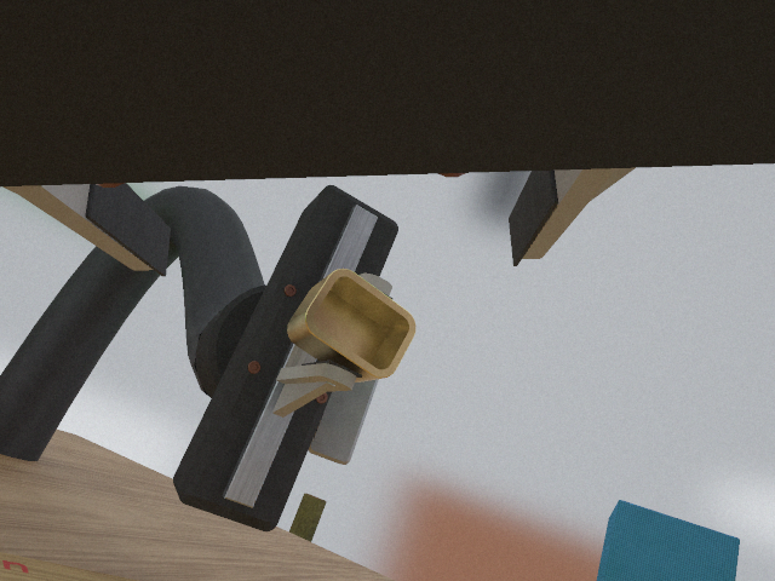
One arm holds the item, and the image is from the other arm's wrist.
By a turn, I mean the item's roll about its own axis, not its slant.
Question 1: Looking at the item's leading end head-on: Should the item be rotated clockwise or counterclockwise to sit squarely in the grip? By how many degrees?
9° counterclockwise
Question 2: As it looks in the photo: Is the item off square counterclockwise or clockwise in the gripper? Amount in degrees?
9° clockwise
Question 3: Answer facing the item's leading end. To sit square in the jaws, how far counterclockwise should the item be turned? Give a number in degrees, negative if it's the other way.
9
